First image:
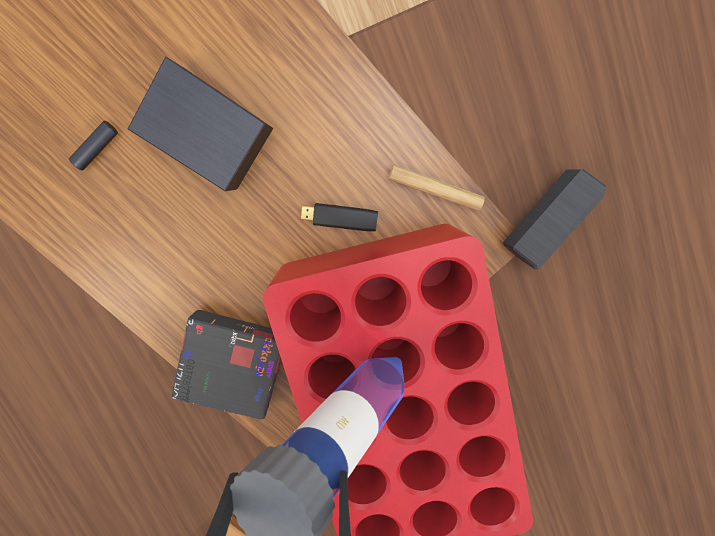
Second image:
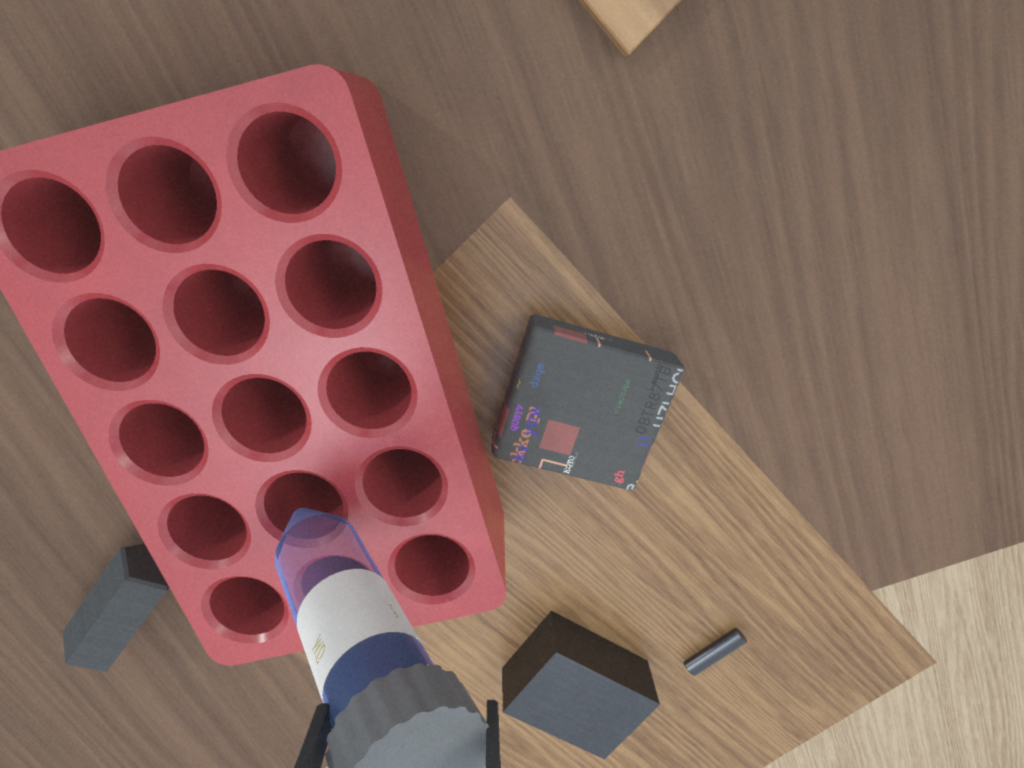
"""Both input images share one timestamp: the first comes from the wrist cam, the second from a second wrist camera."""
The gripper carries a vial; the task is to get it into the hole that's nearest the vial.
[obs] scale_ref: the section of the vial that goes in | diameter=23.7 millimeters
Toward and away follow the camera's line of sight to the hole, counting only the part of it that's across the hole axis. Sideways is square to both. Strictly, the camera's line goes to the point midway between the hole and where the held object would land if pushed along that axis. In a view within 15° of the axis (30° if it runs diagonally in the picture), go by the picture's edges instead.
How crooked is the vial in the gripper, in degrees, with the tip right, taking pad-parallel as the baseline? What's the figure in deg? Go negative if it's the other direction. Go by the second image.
-27
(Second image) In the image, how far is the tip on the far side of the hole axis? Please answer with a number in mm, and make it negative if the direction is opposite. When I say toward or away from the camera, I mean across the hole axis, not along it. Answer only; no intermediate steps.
1.1
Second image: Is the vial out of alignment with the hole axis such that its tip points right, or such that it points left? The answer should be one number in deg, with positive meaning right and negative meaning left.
-23
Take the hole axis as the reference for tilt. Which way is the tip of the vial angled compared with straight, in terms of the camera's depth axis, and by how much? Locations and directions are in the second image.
Away from the camera, 15°
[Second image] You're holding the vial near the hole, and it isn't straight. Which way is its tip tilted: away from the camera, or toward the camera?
away
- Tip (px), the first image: x=396, y=362
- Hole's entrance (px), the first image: x=396, y=363
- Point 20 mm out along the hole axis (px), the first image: x=401, y=383
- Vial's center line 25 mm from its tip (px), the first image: x=376, y=386
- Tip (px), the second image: x=301, y=516
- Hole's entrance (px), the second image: x=302, y=510
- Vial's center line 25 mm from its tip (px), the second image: x=320, y=557
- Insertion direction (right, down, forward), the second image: [-0.03, -0.39, 0.92]
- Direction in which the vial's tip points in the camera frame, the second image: [-0.49, -0.31, 0.82]
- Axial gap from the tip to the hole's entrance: 1.5 mm
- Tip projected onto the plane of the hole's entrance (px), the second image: x=302, y=513
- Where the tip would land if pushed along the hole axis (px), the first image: x=396, y=361
